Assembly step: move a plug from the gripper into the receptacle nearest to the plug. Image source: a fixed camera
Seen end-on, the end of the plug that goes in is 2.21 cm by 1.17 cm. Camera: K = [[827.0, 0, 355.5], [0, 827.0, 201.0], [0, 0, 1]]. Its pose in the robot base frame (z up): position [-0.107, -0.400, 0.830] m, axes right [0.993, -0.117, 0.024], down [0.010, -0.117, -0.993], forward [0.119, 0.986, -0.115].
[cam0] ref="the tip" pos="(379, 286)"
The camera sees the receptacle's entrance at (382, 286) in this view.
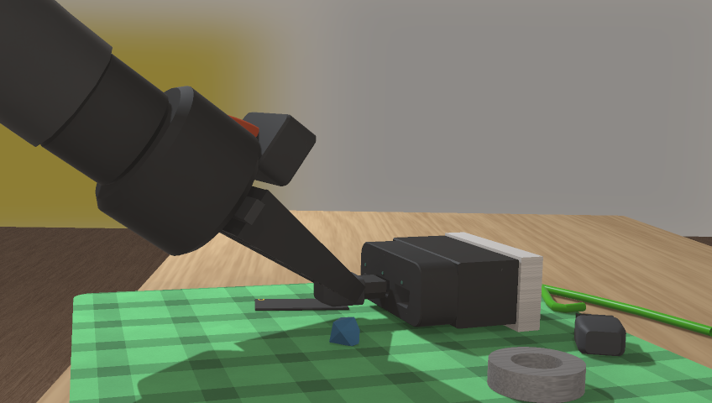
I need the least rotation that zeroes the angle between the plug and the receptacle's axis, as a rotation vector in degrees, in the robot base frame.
[0, 0, 0]
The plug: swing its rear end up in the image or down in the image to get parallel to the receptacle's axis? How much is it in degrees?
0°
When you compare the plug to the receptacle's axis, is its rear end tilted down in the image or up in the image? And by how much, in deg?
0°
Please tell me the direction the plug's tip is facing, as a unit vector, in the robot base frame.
[0.97, 0.26, 0.00]
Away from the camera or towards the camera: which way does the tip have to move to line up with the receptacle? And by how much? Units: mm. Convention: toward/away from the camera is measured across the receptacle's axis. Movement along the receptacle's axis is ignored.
0.0 mm
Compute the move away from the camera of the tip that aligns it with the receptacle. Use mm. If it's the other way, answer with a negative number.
0.0
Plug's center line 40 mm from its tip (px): (322, 290)
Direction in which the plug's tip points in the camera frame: [0.93, -0.02, 0.37]
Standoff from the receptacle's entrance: 1.9 mm
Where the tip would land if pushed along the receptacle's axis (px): (382, 286)
